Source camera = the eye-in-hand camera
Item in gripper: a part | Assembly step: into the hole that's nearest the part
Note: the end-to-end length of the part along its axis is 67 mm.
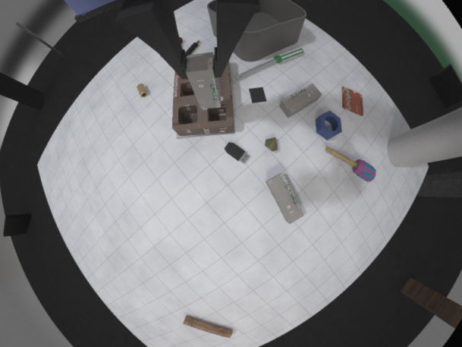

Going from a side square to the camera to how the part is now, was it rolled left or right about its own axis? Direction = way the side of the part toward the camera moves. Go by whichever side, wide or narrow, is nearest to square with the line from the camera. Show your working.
Across its tip, its midline runs from (201, 100) to (220, 99)
Square to the camera, that would run from (201, 102) to (220, 97)
So it's rolled about 13° left
So: Left
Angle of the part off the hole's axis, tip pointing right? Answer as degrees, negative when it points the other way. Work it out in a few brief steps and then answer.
Tip at (210, 99)
50 mm back along its center line: (203, 73)
If it were straight, that would be at (206, 76)
The difference has a component of 2.4 px left
At about 1.03 px/mm, that's 2.4 / 1.03 = 2.3 mm
Its tail end leans asin(2.3 / 50) = 3° that way, so its tip points right
So: 3
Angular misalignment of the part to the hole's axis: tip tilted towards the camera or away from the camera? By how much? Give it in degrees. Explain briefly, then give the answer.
If it were straight, the part would be seen about 29° from end-on
It's seen about 34° from end-on
Its tail end leans 34 - 29 = 5° away from the camera, so its tip points towards the camera
So: Towards, 5 degrees
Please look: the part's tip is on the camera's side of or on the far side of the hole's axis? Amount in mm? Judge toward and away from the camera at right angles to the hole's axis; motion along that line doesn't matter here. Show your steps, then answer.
Tip at (210, 99), hole at (217, 112)
Gap along the axis ≈ 33.9 mm
Pushed straight in, it lands at (213, 111)
Its miss has a component of 1.6 px away from the camera
Scale that way ≈ 0.64 px/mm
Offset = 1.6 / 0.64 = 2.5 mm
So: Far side, 2.5 mm
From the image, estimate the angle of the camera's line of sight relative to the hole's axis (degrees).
24 degrees
